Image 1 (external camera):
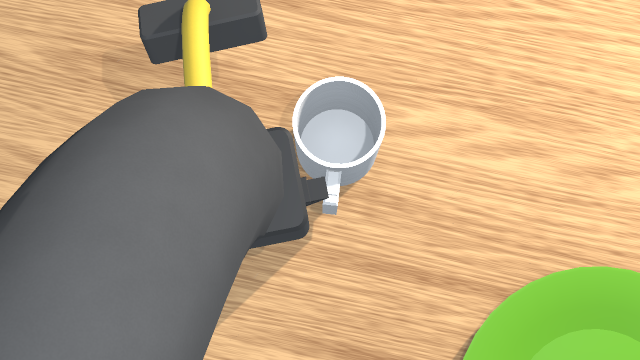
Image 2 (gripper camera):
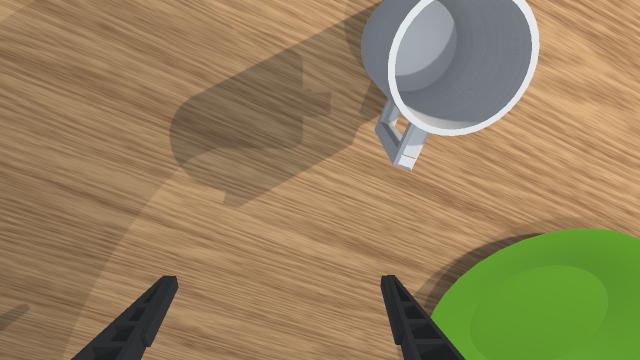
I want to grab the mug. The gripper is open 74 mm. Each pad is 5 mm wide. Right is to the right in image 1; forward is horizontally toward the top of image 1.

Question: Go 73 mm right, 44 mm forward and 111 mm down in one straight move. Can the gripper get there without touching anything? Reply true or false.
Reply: true
